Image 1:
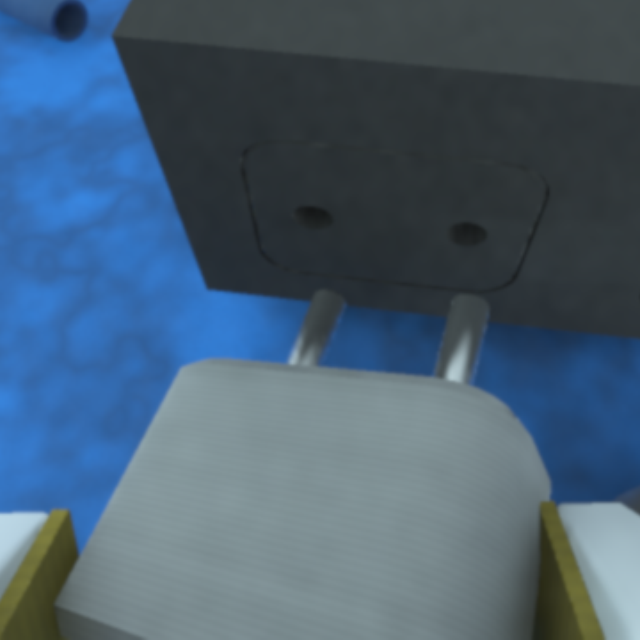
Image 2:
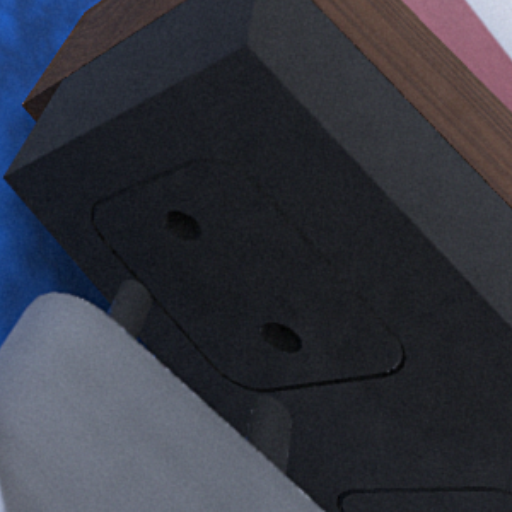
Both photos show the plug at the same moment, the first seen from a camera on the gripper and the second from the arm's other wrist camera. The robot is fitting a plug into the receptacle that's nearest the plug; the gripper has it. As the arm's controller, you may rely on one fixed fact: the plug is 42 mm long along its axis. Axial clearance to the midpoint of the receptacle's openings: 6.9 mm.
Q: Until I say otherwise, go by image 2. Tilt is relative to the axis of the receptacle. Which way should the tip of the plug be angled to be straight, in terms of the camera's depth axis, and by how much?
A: Toward the camera, 9.6°

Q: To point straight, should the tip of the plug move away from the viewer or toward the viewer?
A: toward

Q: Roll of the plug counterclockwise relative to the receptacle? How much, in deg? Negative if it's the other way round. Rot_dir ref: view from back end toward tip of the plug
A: 23.7

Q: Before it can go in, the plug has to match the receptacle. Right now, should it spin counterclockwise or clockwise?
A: clockwise

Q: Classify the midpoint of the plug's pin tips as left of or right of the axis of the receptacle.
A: left

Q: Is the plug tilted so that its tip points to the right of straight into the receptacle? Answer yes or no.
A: yes

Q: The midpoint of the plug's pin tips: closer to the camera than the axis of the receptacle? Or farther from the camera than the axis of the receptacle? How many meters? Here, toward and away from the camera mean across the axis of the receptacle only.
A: farther, 0.005 m

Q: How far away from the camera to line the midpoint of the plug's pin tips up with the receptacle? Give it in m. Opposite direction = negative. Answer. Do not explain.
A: -0.005
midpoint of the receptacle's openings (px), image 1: (389, 226)
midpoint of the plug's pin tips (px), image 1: (397, 299)
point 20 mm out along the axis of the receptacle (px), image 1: (370, 381)
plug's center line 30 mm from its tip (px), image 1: (313, 557)
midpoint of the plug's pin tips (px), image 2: (201, 347)
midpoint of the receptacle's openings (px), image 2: (231, 280)
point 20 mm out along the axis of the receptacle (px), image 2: (209, 441)
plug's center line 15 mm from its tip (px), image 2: (168, 455)
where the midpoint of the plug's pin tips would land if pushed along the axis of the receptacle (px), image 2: (209, 300)
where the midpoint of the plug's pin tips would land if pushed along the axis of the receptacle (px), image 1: (402, 252)
